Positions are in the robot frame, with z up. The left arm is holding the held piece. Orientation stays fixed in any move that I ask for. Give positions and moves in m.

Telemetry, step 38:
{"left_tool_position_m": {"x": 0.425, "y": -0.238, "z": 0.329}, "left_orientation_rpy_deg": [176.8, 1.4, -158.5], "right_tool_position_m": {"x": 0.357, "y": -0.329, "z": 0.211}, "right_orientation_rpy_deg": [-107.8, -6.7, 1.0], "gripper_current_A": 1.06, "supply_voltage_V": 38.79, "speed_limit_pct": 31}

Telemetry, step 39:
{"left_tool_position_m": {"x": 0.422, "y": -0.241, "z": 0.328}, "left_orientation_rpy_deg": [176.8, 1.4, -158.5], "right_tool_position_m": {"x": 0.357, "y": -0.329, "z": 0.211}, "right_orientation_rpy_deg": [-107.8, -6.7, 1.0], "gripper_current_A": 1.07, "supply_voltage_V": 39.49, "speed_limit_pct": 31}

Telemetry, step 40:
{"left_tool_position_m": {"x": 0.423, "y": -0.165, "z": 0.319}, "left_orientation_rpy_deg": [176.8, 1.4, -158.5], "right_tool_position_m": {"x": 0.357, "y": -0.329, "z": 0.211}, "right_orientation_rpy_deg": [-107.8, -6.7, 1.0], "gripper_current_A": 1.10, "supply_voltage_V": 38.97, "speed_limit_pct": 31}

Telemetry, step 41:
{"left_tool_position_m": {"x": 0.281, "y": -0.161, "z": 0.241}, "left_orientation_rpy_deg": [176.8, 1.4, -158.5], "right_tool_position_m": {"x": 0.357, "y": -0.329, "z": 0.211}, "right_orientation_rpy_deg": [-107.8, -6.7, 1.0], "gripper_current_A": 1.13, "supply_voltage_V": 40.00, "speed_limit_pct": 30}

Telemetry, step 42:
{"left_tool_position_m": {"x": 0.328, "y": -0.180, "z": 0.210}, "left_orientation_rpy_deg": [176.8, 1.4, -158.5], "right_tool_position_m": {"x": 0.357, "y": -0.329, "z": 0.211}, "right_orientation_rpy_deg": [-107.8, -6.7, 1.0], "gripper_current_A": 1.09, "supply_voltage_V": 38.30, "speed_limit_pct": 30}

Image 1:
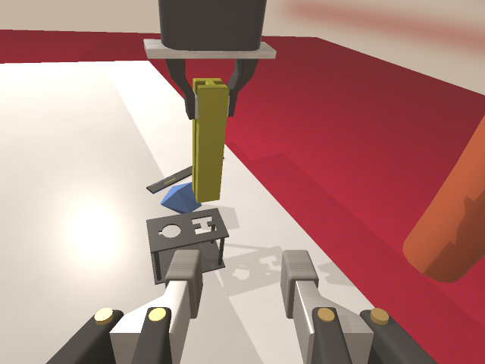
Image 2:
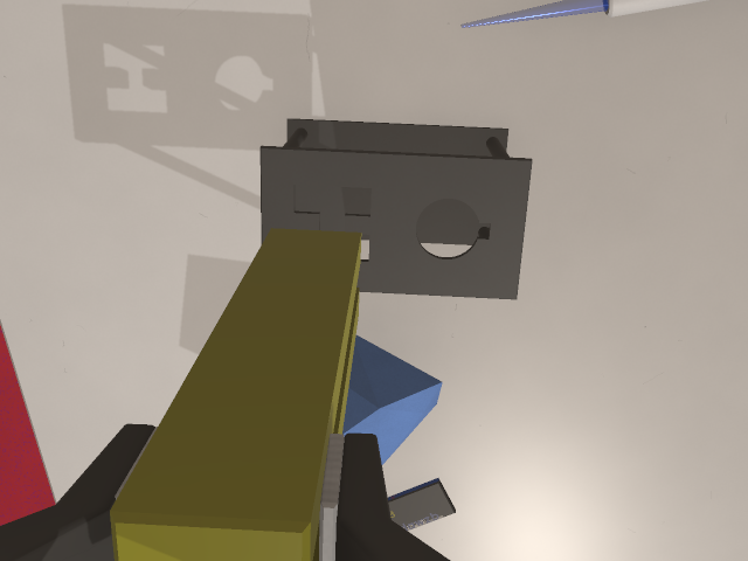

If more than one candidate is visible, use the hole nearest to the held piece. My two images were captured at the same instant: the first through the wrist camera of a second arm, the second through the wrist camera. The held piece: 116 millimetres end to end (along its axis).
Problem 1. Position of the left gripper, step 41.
{"x": 0.281, "y": -0.161, "z": 0.241}

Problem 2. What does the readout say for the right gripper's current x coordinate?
0.357 m

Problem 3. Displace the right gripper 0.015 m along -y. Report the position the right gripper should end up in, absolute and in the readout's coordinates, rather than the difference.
{"x": 0.357, "y": -0.344, "z": 0.211}
